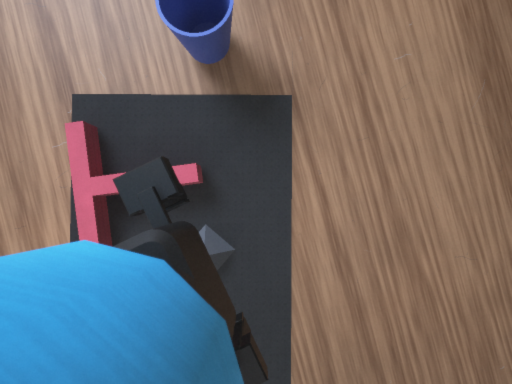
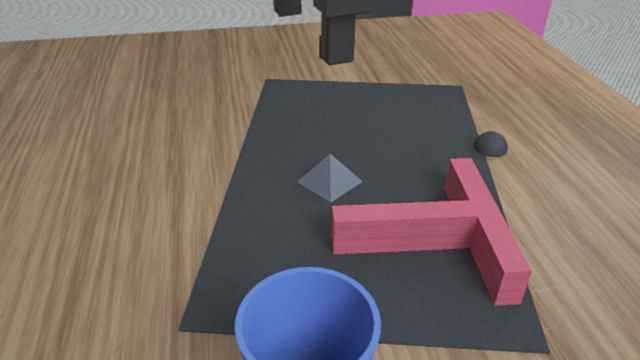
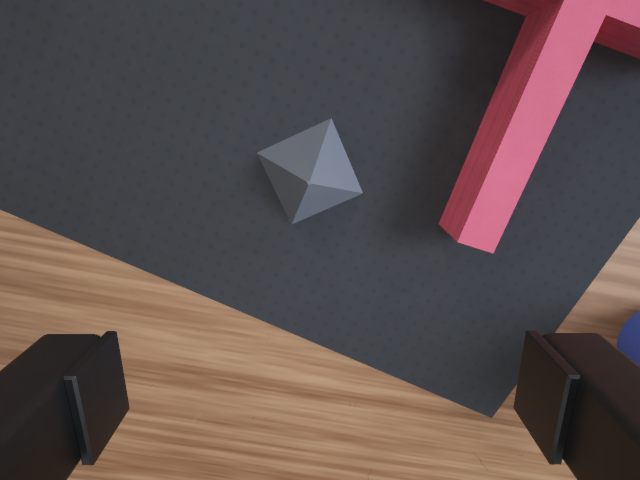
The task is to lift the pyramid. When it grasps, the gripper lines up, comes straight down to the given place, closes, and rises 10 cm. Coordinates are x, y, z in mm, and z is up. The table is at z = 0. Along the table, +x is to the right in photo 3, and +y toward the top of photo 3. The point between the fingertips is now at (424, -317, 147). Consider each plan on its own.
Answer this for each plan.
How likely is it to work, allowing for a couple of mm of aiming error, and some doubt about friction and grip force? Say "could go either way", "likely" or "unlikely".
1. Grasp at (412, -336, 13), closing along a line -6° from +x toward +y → unlikely
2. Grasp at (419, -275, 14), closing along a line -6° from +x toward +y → unlikely
